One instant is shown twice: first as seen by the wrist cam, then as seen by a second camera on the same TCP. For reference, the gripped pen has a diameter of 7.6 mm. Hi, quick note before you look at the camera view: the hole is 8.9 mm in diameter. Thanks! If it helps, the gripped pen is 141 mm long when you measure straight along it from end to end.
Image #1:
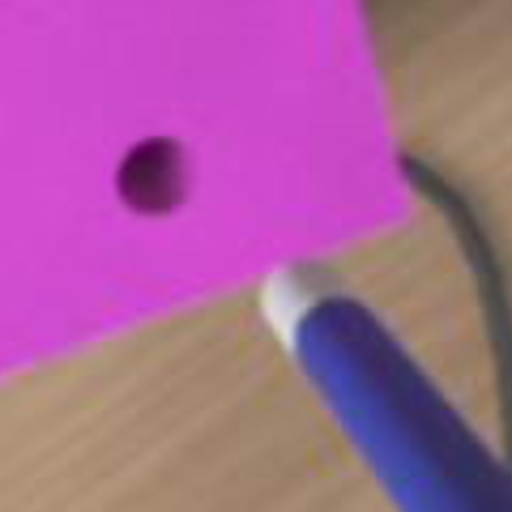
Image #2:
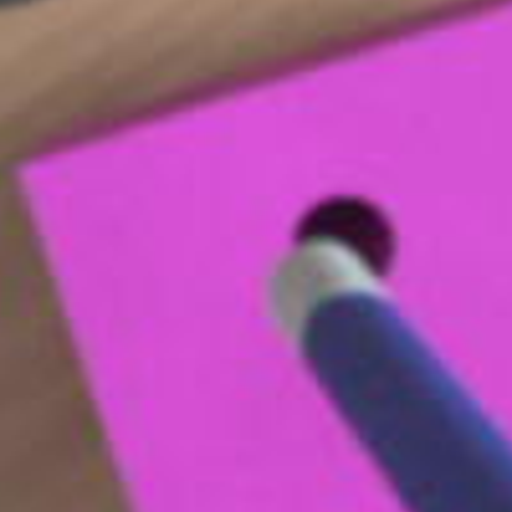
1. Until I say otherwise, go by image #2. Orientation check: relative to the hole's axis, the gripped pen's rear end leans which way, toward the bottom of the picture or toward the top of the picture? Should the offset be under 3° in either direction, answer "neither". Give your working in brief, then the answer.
Leading end at (312, 287)
30 mm back along its center line: (407, 411)
If it were straight, that would be at (333, 343)
The difference has a component of 67.7 px toward the bottom of the picture
At about 15.41 px/mm, that's 67.7 / 15.41 = 4.4 mm
Its rear end leans asin(4.4 / 30) = 8° that way, so its leading end points toward the top of the picture
So: down

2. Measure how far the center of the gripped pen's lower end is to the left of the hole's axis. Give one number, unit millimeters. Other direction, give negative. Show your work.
Leading end at (312, 287), hole at (344, 244)
Gap along the axis ≈ 31.1 mm
Pushed straight in, it lands at (295, 244)
Its miss has a component of 48.6 px to the left
Scale that way ≈ 11.76 px/mm
Offset = 48.6 / 11.76 = 4.1 mm
So: +4.1

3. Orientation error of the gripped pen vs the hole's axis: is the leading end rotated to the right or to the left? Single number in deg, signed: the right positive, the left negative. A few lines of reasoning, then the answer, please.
Leading end at (312, 287)
30 mm back along its center line: (407, 411)
If it were straight, that would be at (333, 343)
The difference has a component of 76.1 px to the right
At about 15.93 px/mm, that's 76.1 / 15.93 = 4.8 mm
Its rear end leans asin(4.8 / 30) = 9° that way, so its leading end points to the left
So: -9

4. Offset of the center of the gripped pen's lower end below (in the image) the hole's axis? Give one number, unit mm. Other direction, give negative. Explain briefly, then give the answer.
Leading end at (312, 287), hole at (344, 244)
Gap along the axis ≈ 31.1 mm
Pushed straight in, it lands at (295, 244)
Its miss has a component of 1.4 px toward the bottom of the picture
Scale that way ≈ 11.46 px/mm
Offset = 1.4 / 11.46 = 0.1 mm
So: +0.1
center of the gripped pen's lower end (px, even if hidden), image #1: (302, 293)
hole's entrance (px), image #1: (157, 176)
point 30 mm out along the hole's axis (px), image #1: (254, 293)
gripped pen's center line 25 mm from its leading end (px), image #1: (366, 378)
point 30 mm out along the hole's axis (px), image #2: (367, 285)
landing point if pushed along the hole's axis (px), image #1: (195, 172)

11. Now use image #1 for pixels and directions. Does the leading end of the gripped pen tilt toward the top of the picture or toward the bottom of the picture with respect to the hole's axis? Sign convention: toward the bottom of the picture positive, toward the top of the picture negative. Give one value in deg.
+8

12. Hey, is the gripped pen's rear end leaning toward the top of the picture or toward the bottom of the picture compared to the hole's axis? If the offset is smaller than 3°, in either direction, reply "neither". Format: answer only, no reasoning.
up
